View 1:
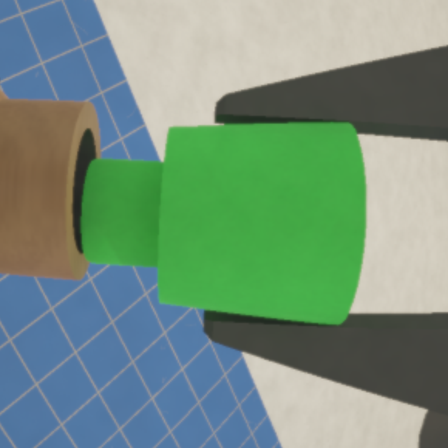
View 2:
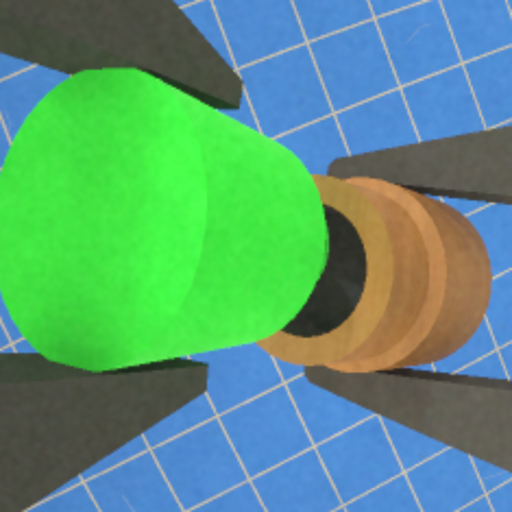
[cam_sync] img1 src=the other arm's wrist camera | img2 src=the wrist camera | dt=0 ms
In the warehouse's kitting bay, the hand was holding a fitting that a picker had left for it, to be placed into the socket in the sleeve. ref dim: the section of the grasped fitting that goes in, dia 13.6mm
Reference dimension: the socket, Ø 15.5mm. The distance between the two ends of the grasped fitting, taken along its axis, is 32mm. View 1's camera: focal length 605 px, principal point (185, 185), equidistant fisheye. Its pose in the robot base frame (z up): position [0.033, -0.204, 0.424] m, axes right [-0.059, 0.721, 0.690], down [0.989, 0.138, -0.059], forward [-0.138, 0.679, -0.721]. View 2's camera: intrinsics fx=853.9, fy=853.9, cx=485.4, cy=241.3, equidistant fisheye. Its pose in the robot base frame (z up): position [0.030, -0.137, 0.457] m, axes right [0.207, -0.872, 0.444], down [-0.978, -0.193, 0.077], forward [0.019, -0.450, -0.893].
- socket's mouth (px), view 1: (85, 191)
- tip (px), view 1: (91, 210)
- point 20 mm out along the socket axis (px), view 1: (249, 200)
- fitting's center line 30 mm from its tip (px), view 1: (323, 222)
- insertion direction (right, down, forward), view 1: [-1.00, -0.06, 0.02]
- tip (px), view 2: (280, 245)
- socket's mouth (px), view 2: (306, 269)
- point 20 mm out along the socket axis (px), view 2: (201, 257)
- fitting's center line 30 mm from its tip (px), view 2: (102, 218)
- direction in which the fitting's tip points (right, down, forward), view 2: [0.31, 0.08, 0.95]
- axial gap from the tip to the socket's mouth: 0.2 mm
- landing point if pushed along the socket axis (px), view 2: (281, 245)
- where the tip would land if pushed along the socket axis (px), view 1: (89, 210)

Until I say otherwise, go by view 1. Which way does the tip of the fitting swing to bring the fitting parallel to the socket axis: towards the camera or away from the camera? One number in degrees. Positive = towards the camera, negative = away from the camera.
0

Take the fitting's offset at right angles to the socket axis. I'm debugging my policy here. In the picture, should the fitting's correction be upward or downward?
Upward

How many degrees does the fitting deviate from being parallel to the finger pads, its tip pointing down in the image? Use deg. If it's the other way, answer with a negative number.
0

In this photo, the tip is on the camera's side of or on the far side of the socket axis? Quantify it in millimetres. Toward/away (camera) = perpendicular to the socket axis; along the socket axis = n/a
far side, 3.7 mm

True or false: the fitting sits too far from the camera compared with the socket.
True
